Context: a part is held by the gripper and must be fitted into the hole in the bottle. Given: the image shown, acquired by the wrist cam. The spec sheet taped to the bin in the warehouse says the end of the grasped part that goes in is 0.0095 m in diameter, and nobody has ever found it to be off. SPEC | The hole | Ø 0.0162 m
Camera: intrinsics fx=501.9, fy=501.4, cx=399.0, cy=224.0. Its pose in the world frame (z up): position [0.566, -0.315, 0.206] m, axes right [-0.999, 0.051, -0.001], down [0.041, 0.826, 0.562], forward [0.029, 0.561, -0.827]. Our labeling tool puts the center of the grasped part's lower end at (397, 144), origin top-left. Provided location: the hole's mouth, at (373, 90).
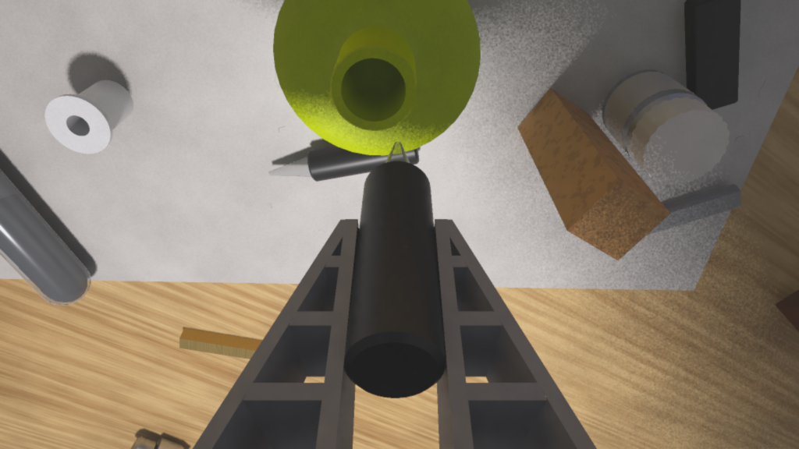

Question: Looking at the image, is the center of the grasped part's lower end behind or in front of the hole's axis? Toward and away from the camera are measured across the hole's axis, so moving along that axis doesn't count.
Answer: behind
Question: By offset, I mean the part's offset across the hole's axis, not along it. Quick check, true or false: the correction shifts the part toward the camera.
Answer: True
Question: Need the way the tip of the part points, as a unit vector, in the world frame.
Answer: [-0.01, -0.04, -1.00]
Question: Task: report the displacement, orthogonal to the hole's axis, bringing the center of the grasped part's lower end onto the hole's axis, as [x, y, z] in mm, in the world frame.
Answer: [5.6, -10.5, 0.0]
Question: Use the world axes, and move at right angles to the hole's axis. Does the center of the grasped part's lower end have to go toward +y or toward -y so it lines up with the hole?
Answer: -y
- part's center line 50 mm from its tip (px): (395, 286)
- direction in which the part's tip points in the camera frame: [0.00, -0.59, 0.80]
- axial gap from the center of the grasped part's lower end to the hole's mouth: 9.7 mm
